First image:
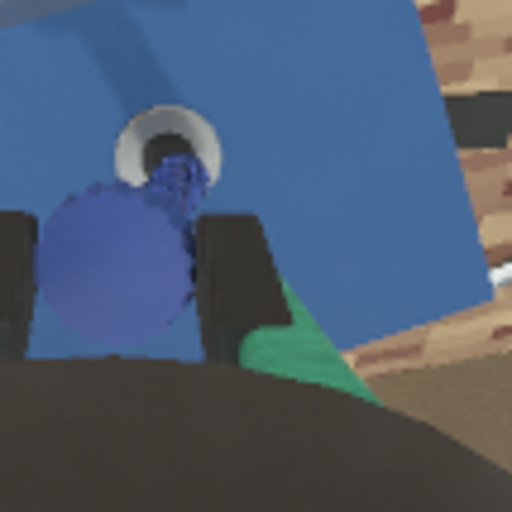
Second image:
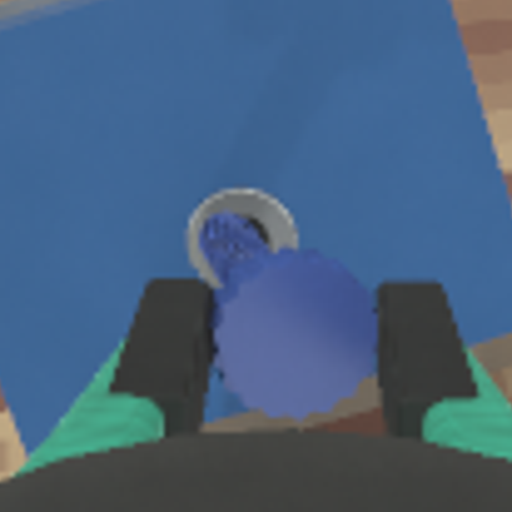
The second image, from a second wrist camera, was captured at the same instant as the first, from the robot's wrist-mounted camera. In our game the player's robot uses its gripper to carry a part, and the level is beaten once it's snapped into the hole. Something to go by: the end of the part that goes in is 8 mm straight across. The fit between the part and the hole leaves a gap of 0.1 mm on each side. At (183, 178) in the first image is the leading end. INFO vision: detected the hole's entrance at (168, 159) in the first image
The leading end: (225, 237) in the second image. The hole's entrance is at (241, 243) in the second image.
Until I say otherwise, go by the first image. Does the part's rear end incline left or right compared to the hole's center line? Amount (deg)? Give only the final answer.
Left, 13°
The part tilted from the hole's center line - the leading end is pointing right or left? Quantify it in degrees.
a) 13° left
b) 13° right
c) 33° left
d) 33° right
b
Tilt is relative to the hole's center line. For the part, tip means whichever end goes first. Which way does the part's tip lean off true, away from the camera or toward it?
Away
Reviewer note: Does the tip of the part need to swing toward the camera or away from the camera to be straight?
The tip needs to swing 3° toward the camera.
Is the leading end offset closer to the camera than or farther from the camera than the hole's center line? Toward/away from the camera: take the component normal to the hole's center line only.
Farther
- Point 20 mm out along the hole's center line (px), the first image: (173, 197)
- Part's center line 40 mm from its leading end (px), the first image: (117, 262)
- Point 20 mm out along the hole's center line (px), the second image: (235, 284)
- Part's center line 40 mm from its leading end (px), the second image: (292, 332)
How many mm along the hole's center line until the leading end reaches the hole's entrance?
Can't tell exactly from this far: about 0 to 21 mm. A closer look would help.
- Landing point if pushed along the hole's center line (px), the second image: (226, 230)
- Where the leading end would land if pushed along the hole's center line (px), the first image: (182, 171)
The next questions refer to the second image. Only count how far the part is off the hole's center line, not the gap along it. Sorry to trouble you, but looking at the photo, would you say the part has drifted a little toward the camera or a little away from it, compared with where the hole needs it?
toward
